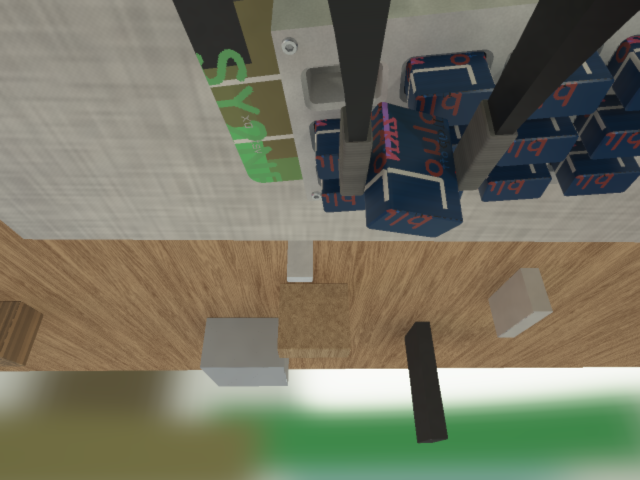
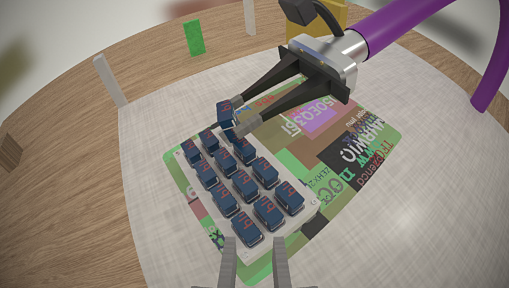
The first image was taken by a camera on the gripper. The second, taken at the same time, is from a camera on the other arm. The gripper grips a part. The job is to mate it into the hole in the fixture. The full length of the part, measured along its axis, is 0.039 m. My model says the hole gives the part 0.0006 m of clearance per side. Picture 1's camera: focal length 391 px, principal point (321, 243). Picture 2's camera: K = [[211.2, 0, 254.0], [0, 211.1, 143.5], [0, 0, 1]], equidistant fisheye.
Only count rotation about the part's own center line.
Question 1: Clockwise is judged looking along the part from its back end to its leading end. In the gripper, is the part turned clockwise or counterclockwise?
clockwise
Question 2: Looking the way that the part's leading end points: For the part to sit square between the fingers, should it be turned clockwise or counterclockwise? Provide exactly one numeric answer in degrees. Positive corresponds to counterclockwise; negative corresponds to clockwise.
23
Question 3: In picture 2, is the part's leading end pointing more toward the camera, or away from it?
away
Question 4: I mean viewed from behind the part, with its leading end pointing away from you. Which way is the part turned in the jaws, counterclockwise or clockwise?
clockwise
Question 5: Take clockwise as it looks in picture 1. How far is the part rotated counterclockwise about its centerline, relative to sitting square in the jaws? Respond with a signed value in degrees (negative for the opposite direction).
-23
